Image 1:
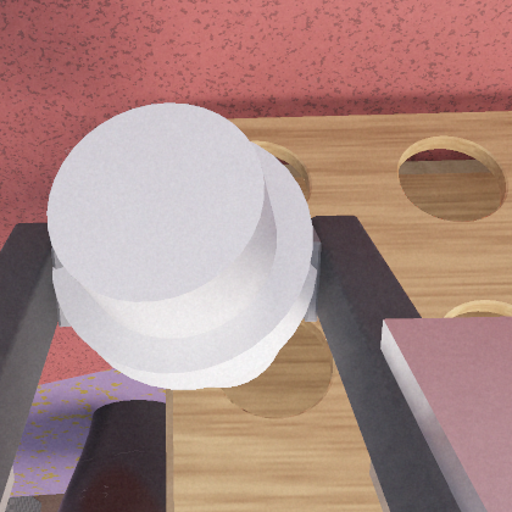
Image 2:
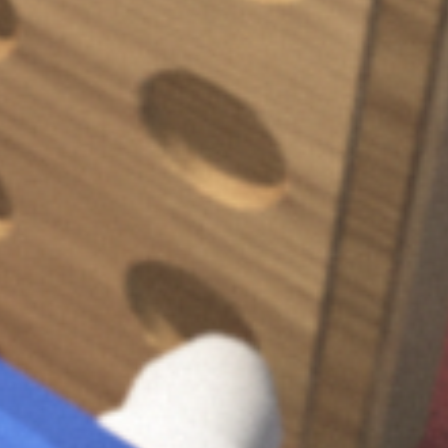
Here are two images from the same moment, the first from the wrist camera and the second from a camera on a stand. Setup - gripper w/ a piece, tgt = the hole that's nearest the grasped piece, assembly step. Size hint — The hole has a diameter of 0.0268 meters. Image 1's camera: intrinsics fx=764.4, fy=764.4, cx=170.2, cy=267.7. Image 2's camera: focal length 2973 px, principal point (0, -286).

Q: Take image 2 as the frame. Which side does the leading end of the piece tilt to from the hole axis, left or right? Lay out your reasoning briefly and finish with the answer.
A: Leading end at (228, 370)
10 mm back along its center line: (208, 414)
If it were straight, that would be at (196, 413)
The difference has a component of 10.1 px right
At about 6.31 px/mm, that's 10.1 / 6.31 = 1.6 mm
Its rear end leans asin(1.6 / 10) = 9° that way, so its leading end points left
So: Left
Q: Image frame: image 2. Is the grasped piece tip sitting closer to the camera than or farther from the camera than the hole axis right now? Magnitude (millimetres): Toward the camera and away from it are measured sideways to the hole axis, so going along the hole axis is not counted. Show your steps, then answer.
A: Image 2: leading end at (228, 370), hole at (190, 323)
Image 1: leading end at (231, 343), hole at (272, 359)
Let g be the gap along the axis, d the offset away from image 2's camera, and s the offset to the right in image 2
s ≈ 9.6 mm
In image 2 it looks 2.0 mm out along the axis: 0.87 g + 0.5 d - 0.01 s = 2.0
In image 1 it looks 1.5 mm out along the axis: 0.43 g + 0.9 d + 0.03 s = 1.5
Solving: g = 2.3 mm, d = 0.3 mm
So: 0.3 mm farther
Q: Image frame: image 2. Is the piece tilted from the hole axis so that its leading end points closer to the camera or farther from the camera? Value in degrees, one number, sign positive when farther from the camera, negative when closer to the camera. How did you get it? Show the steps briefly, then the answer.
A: If it were straight, the piece would be seen about 60° from end-on
It's seen about 50° from end-on
Its rear end leans 60 - 50 = 10° closer to the camera, so its leading end points farther from the camera
So: 10
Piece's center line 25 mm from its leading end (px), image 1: (210, 304)
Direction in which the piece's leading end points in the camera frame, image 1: [0.23, 0.39, 0.89]
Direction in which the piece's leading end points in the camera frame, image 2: [0.39, -0.54, 0.74]
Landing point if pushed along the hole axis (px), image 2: (236, 361)
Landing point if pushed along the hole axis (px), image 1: (230, 347)
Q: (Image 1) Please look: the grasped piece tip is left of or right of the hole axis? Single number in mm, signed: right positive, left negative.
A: -9.5
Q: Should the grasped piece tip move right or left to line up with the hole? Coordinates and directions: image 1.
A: Right
